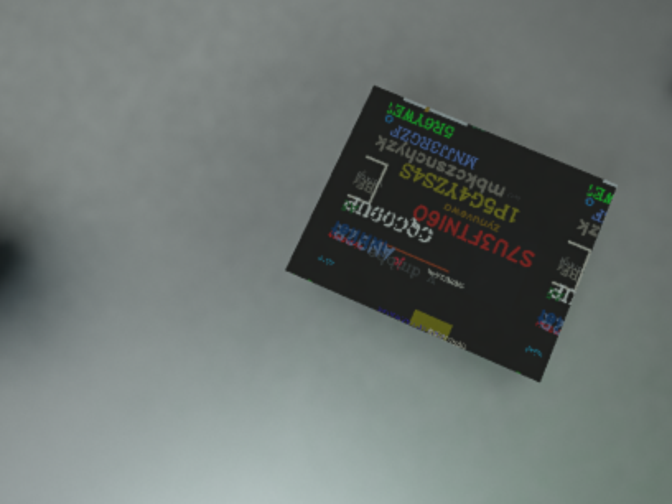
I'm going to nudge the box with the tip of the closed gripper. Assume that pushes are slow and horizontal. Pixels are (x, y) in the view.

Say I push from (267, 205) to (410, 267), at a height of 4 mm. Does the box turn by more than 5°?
Yes
